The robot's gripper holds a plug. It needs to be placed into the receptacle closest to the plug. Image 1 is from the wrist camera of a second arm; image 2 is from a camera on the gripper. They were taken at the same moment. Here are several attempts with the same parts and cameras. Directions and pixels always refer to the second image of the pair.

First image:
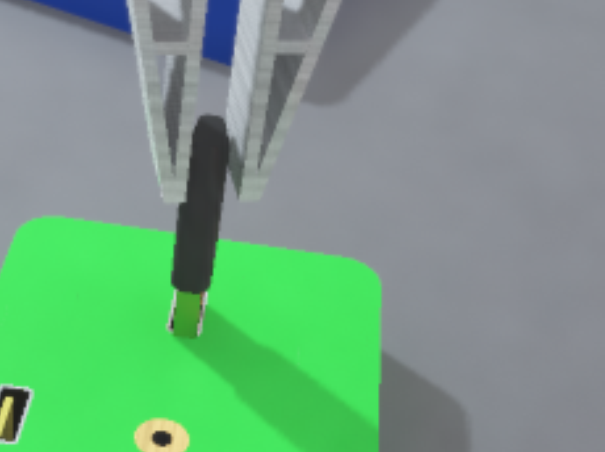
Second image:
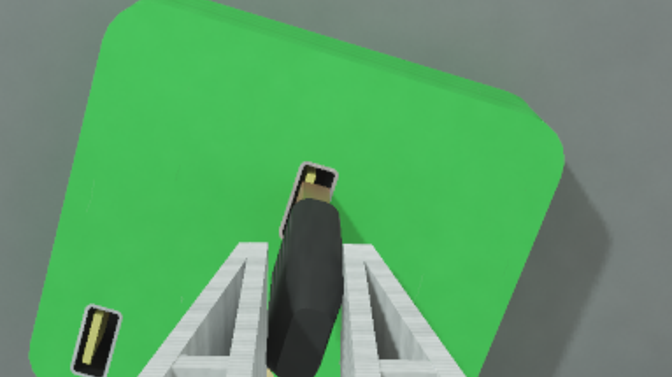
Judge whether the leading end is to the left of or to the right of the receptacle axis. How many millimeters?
Left, 0.4 mm

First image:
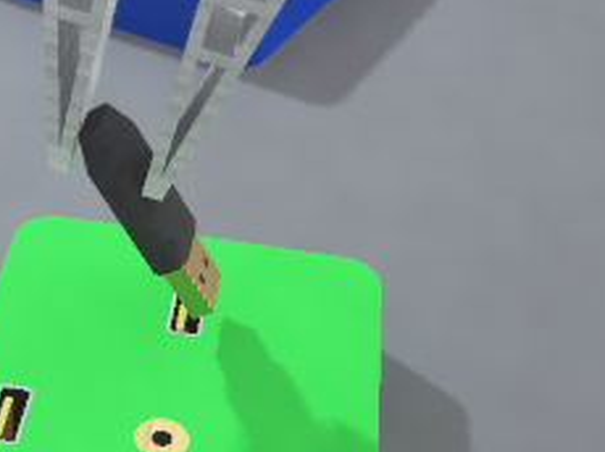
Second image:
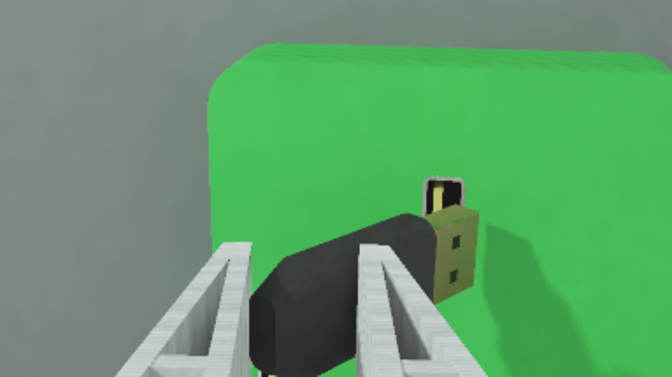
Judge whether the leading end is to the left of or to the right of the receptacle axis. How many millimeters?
Right, 3.5 mm
